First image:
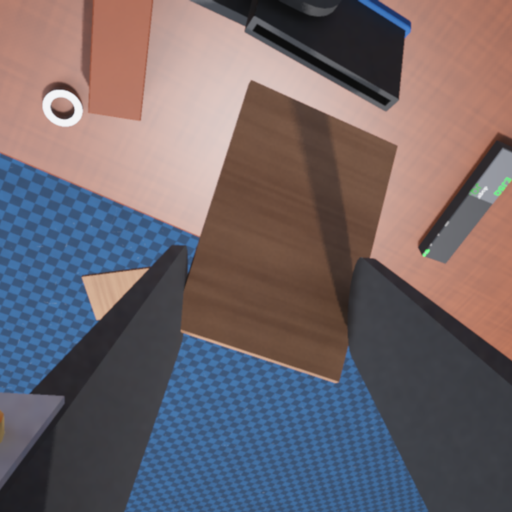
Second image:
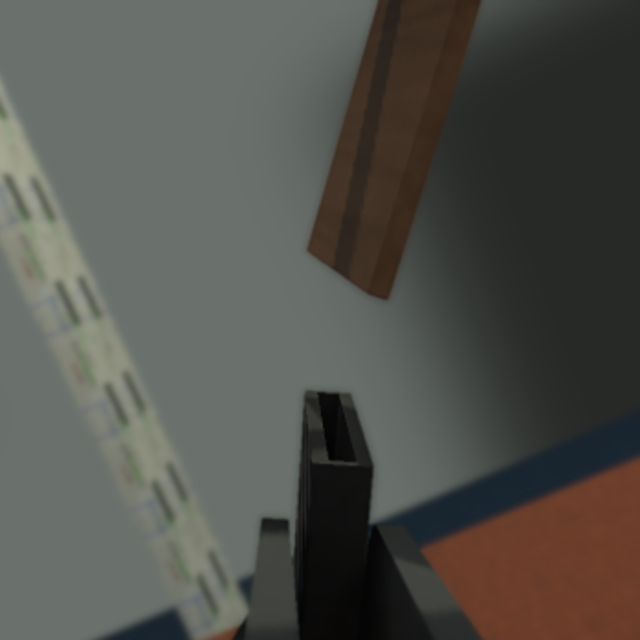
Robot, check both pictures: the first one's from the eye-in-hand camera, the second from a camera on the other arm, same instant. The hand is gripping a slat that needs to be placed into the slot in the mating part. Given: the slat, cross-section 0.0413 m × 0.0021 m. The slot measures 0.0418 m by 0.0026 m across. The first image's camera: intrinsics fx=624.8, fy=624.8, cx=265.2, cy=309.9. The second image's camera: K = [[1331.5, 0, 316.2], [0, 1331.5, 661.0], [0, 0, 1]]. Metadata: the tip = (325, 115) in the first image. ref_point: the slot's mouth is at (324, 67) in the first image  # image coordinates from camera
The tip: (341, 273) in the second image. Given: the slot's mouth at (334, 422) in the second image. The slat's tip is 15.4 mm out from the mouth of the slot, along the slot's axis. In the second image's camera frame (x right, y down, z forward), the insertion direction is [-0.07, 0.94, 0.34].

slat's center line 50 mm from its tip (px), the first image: (273, 300)
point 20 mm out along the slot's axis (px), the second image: (348, 228)
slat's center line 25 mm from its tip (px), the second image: (415, 23)
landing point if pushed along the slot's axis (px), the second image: (330, 418)
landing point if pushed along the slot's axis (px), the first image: (332, 70)

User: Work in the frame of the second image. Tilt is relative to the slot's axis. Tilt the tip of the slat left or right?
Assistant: Right

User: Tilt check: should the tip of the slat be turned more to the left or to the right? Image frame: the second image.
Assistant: right

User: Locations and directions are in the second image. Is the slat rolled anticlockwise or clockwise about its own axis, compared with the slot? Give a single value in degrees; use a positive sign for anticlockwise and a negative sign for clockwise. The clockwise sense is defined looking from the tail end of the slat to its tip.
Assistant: 7

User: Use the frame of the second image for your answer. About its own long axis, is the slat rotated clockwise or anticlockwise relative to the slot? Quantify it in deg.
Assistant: anticlockwise, 7°

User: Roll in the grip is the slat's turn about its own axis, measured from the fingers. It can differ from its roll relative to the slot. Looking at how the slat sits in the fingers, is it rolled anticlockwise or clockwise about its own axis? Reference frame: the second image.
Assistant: clockwise

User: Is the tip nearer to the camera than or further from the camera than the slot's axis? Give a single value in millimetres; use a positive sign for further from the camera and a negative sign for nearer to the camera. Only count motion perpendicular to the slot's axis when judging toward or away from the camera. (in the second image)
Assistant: 2

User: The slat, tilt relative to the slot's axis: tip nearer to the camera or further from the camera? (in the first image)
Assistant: nearer

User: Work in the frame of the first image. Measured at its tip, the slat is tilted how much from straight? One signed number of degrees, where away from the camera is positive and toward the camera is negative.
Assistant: -11°
